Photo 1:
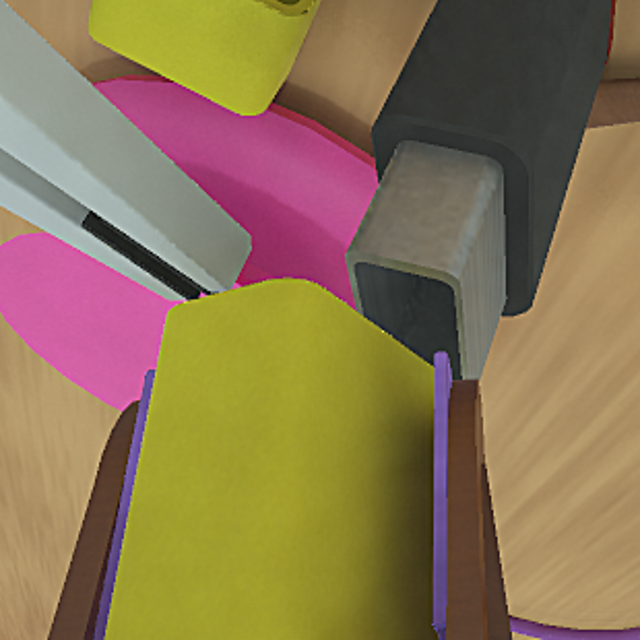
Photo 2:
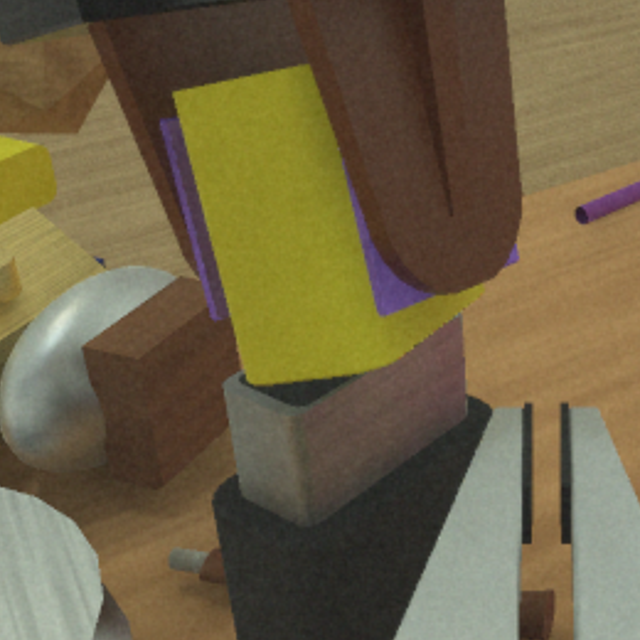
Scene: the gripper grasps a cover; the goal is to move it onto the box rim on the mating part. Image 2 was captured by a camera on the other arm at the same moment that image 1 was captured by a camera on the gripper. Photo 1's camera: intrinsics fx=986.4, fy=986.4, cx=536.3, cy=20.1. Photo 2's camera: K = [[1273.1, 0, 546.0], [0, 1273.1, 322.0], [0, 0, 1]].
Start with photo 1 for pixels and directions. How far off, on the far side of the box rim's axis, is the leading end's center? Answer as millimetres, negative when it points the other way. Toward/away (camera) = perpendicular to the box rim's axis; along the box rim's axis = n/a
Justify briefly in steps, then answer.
Photo 1: leading end at (322, 352), box rim at (412, 338)
Photo 2: leading end at (375, 334), box rim at (348, 345)
Let g be the gap along the axis, d the offset away from photo 1's camera, and s the offset to the right in photo 1
s ≈ -8.7 mm
In photo 1 it looks 4.8 mm out along the axis: 0.89 g + 0.45 d + 0.02 s = 4.8
In photo 2 it looks 3.3 mm across the axis (right is positive): 0.9 d - 0.43 s = 3.3
Solving: g = 5.8 mm, d = -0.5 mm
Final answer: -0.5
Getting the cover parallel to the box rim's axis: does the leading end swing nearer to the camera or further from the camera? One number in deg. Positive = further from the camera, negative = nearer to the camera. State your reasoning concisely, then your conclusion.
If it were straight, the cover would be seen about 66° from end-on
It's seen about 68° from end-on
Its tail end leans 68 - 66 = 2° further from the camera, so its leading end points nearer to the camera
Final answer: 2
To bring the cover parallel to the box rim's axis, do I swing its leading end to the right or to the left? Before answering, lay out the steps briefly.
Leading end at (322, 352)
20 mm back along its center line: (305, 553)
If it were straight, that would be at (236, 538)
The difference has a component of 69.4 px to the right
At about 10.38 px/mm, that's 69.4 / 10.38 = 6.7 mm
Its tail end leans asin(6.7 / 20) = 20° that way, so its leading end points to the left
Final answer: right
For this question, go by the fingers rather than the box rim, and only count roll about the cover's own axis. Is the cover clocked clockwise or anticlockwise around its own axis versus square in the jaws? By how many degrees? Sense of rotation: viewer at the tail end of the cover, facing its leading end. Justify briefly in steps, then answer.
Across its leading end, its midline runs from (253, 368) to (393, 335)
Square in the fingers, that would run from (241, 357) to (403, 347)
So it's rolled about 22° anticlockwise
Final answer: anticlockwise, 22°
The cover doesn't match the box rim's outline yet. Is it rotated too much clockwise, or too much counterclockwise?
It's rotated too much counterclockwise.
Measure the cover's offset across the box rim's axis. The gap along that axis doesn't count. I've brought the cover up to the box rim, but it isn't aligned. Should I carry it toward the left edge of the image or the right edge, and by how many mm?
The right edge, 8.7 mm
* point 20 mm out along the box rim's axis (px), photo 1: (343, 513)
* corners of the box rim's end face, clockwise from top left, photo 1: (342, 247), (459, 274), (471, 415), (373, 389)
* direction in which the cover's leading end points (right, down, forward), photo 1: [-0.06, -0.76, 0.65]
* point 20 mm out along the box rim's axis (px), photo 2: (331, 197)
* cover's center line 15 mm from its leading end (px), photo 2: (346, 208)
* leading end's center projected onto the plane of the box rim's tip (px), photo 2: (380, 376)
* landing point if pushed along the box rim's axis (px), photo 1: (342, 307)
